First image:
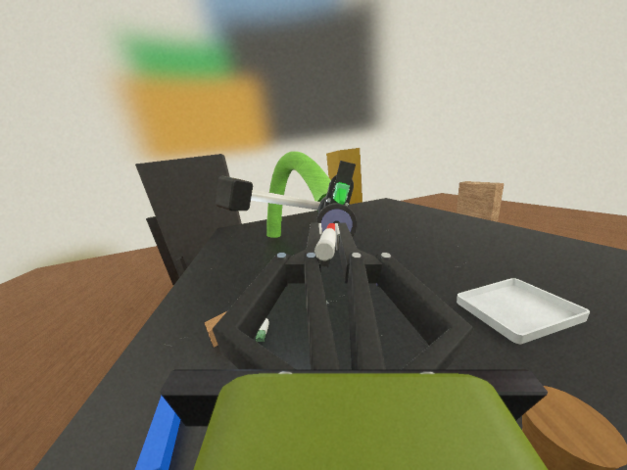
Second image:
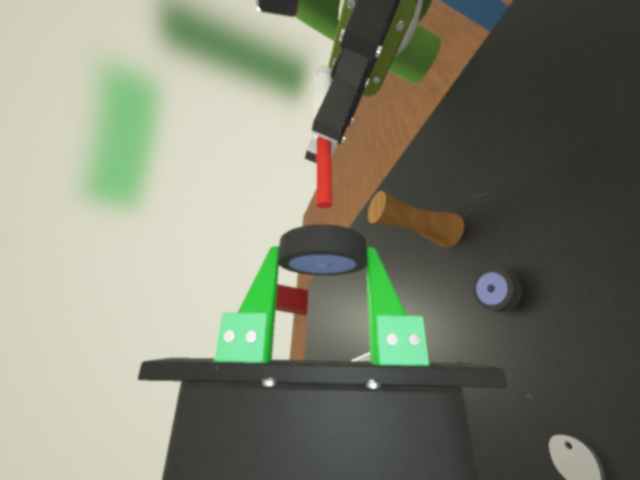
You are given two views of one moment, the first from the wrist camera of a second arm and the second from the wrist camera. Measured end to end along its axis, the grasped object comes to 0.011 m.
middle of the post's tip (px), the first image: (331, 227)
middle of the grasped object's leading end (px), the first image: (336, 224)
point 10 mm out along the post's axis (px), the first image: (332, 225)
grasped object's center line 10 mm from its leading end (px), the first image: (336, 222)
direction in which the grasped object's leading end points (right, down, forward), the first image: [-0.06, 0.22, -0.97]
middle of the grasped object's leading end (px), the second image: (322, 241)
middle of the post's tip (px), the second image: (324, 205)
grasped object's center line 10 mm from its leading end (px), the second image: (322, 263)
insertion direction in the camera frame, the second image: [0.00, -0.96, 0.29]
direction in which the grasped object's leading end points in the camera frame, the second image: [0.02, -0.93, 0.37]
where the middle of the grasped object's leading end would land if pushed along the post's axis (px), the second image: (322, 208)
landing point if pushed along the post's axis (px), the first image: (336, 227)
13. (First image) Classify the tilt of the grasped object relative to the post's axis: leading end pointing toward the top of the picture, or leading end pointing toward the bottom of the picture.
down
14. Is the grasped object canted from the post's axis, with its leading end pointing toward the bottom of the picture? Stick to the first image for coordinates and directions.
yes
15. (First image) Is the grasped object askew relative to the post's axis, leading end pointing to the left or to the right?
right
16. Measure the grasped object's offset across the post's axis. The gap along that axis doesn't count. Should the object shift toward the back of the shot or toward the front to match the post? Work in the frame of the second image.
Toward the front
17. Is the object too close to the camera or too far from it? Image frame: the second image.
Too far
